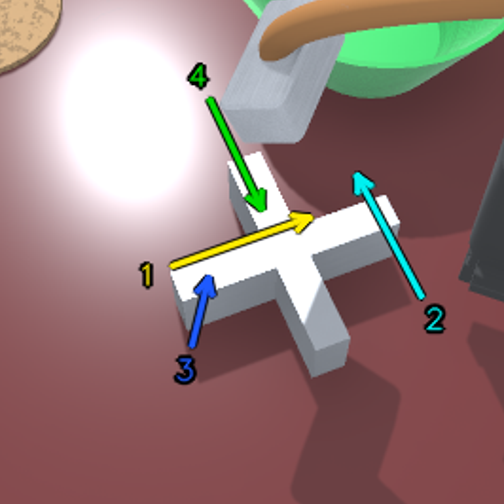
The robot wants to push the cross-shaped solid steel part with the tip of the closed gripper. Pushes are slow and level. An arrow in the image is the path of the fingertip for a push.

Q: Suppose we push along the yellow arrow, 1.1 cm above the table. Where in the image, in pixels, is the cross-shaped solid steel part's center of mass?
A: [285, 263]

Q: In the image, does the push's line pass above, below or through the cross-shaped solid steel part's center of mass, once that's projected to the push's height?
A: Above it

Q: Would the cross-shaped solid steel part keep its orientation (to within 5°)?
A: No.
